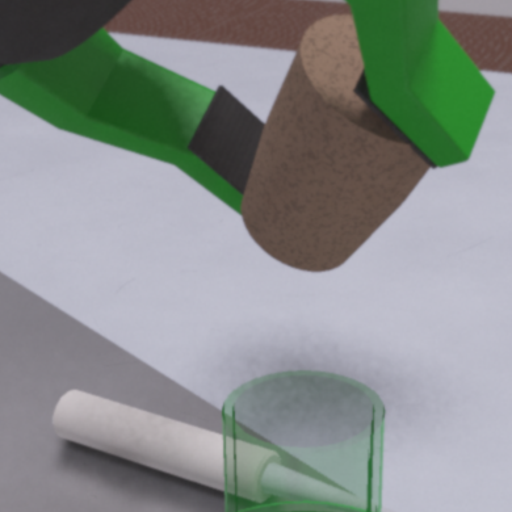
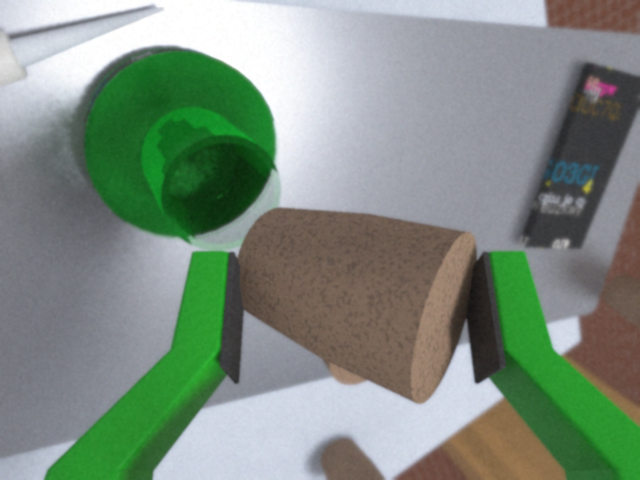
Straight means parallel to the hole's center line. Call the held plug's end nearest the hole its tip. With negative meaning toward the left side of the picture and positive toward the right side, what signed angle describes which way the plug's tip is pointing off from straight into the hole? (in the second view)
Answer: -33°

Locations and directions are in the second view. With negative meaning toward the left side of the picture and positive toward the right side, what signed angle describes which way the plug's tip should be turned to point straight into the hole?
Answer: +33°

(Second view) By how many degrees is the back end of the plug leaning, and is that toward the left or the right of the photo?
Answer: 33°, toward the right.

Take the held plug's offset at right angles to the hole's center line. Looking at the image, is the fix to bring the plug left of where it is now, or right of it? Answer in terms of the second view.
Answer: The fix is to bring it right.

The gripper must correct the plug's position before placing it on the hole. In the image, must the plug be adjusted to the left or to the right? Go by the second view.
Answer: To the right

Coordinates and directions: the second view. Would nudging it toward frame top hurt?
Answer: No

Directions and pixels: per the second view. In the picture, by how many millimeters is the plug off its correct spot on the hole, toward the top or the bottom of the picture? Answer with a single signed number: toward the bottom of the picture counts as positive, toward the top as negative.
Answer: +1 mm

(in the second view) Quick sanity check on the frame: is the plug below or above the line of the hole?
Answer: Below
